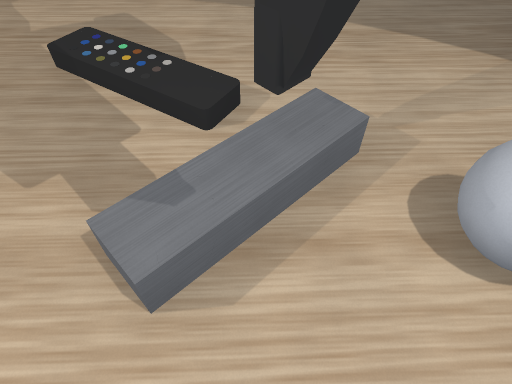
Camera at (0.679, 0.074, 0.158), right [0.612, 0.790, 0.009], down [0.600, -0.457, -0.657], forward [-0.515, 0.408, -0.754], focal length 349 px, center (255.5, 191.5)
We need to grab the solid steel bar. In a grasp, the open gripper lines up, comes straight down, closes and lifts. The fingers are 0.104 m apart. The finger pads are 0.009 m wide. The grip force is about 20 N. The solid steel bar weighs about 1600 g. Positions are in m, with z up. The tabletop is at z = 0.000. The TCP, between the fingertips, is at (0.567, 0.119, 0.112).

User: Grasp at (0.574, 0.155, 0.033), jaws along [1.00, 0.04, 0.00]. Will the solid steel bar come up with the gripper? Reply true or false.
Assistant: false
